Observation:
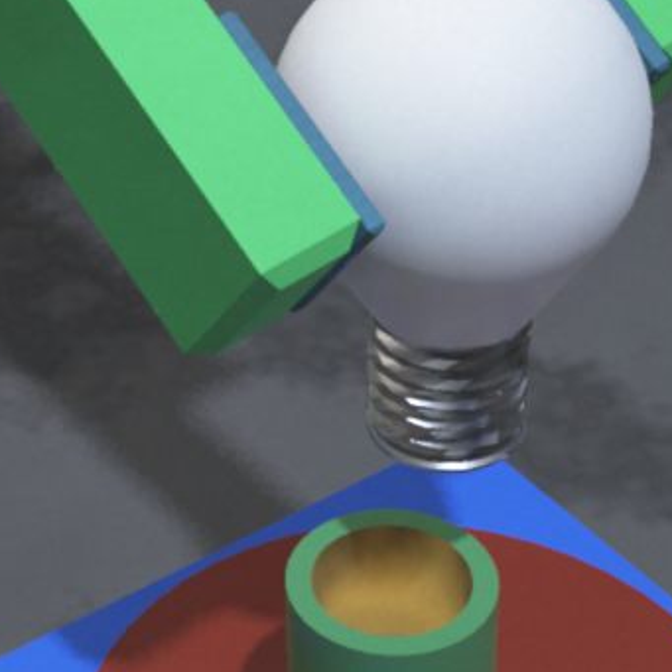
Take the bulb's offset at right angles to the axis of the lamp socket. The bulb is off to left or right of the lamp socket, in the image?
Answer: Right

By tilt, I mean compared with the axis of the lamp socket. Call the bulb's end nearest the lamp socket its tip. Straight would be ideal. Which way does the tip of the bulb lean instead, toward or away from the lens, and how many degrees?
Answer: Toward the lens, 3°

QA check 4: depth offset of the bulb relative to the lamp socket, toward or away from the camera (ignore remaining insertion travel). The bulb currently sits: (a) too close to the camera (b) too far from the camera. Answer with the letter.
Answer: b
